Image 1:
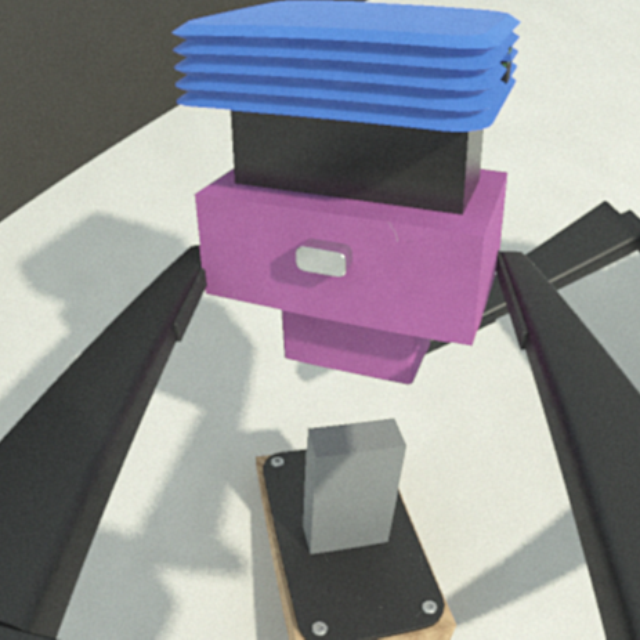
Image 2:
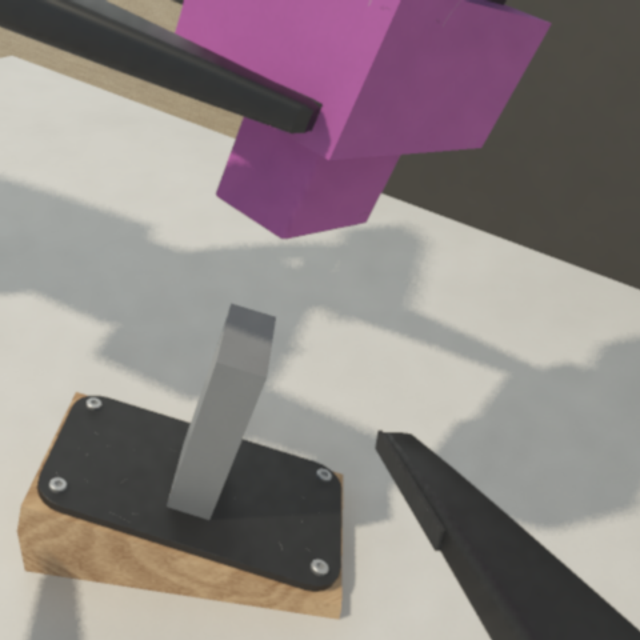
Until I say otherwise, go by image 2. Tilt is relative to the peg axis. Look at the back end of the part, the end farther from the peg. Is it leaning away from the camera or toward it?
Away
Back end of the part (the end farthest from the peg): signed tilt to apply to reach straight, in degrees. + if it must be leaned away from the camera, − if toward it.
-4°
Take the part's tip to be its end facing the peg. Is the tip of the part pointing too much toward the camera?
Yes
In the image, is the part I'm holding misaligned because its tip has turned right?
No
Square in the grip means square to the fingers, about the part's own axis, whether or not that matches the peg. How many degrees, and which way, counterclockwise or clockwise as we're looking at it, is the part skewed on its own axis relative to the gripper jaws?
17 degrees clockwise
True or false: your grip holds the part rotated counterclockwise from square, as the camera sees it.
False
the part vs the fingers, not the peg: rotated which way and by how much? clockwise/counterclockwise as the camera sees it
clockwise, 17°
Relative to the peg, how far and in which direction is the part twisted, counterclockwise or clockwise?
It's twisted 34° clockwise.
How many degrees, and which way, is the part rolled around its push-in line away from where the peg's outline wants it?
34° clockwise.
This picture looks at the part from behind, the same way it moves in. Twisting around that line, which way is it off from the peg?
Clockwise.
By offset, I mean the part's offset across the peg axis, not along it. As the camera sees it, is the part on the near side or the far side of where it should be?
the far side
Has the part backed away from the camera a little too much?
Yes
